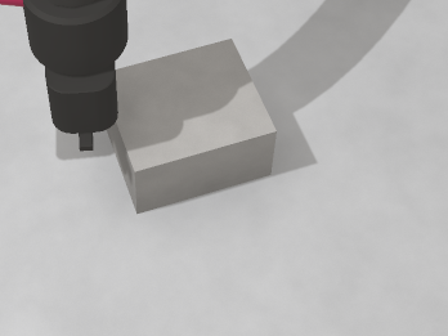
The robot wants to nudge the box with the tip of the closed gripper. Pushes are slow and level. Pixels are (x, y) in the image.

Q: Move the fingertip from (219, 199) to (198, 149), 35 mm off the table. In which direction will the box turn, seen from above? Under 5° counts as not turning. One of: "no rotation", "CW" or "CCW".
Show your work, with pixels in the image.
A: In the image, it goes mostly up.
The center of mass is at (185, 124).
The push's line passes through the center of mass.
Pushing up, through the center of mass, slides it with almost no turn.
Answer: no rotation
